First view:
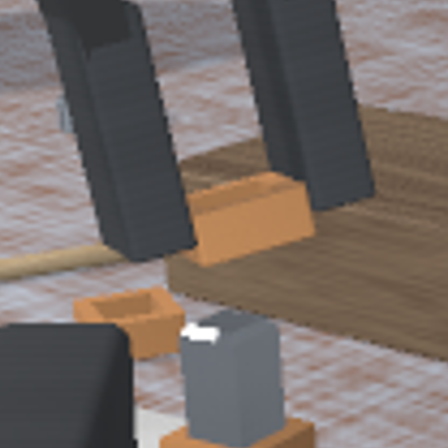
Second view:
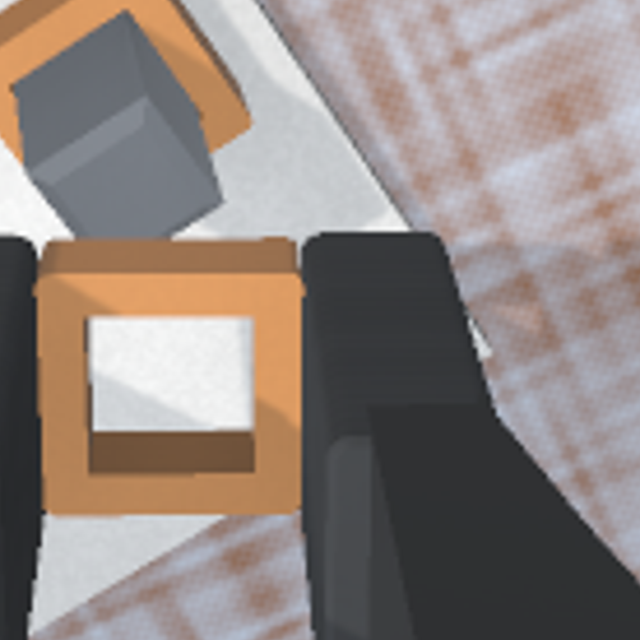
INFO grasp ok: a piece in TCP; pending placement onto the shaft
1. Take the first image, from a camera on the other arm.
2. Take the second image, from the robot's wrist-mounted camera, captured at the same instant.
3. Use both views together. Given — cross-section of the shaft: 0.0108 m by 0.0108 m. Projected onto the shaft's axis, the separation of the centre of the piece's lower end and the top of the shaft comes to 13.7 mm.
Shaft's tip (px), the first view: (227, 321)
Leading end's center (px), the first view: (244, 243)
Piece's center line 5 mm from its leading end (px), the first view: (236, 210)
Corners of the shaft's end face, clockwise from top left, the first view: (189, 324), (224, 309), (265, 317), (231, 333)
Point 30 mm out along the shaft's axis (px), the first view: (211, 127)
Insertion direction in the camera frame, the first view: [0.05, 0.92, 0.40]
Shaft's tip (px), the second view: (127, 196)
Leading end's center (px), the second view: (172, 356)
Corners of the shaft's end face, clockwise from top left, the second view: (51, 185), (142, 125), (202, 207), (112, 264)
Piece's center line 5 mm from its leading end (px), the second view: (171, 382)
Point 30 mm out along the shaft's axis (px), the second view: (171, 398)
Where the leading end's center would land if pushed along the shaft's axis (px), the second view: (152, 268)
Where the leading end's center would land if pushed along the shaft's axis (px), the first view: (251, 331)
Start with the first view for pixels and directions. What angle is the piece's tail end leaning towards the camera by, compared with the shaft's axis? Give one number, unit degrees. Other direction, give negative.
-6
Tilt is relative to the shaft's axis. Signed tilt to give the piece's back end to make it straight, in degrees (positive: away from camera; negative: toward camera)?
-6°
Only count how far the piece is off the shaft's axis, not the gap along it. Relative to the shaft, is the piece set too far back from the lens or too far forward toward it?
Too far forward toward the lens, 5.4 mm.
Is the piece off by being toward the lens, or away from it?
Toward the lens, 5.4 mm.
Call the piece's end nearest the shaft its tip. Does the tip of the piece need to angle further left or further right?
Further left
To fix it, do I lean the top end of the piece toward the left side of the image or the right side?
Right side
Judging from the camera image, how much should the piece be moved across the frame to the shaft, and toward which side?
3.4 mm toward the left
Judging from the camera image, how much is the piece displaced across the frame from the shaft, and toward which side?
3.4 mm toward the right
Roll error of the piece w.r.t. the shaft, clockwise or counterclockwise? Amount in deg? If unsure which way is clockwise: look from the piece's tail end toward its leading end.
Clockwise, 33°
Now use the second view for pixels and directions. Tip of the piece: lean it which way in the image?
Left
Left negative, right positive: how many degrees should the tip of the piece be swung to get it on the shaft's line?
-5°
